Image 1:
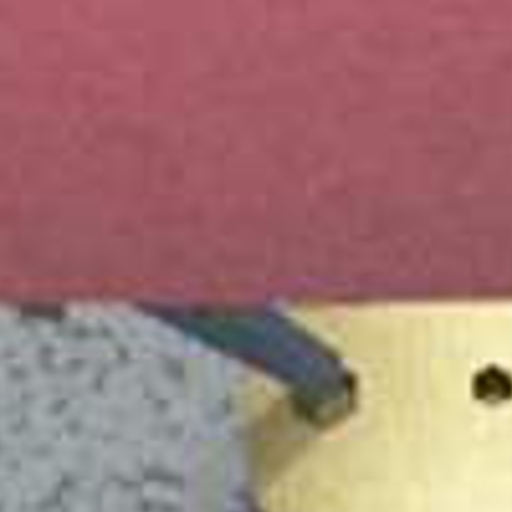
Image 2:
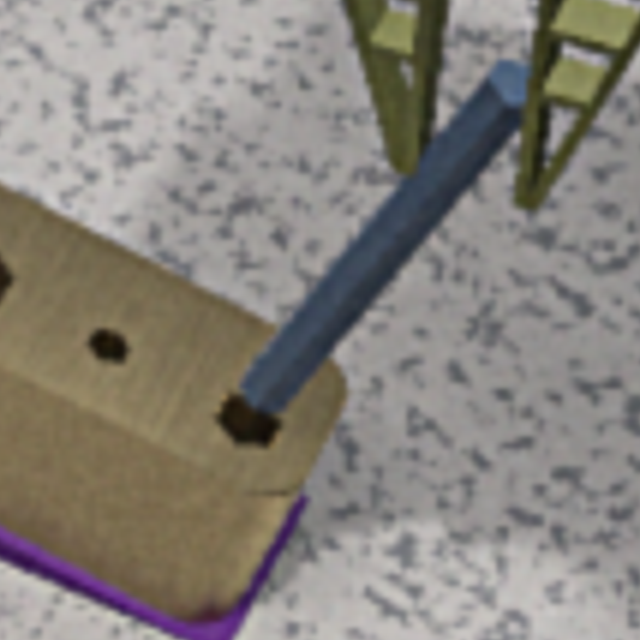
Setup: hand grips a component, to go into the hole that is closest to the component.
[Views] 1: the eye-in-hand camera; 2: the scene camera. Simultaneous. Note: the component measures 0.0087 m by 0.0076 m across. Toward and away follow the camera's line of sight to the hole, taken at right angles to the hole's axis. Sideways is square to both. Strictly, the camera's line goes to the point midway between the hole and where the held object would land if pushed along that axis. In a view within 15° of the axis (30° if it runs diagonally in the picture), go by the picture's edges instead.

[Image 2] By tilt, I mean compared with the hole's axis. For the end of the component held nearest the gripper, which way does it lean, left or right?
right
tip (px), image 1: (315, 371)
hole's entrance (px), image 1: (323, 393)
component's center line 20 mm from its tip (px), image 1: (273, 346)
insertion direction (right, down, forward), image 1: [0.26, 0.18, 0.95]
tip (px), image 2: (264, 389)
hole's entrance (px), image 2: (249, 420)
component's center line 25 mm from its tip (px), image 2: (339, 298)
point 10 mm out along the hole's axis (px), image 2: (269, 381)
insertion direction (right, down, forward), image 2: [-0.13, 0.61, 0.78]
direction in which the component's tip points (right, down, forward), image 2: [-0.25, 0.55, 0.80]
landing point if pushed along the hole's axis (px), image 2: (245, 427)
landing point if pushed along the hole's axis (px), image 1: (323, 382)
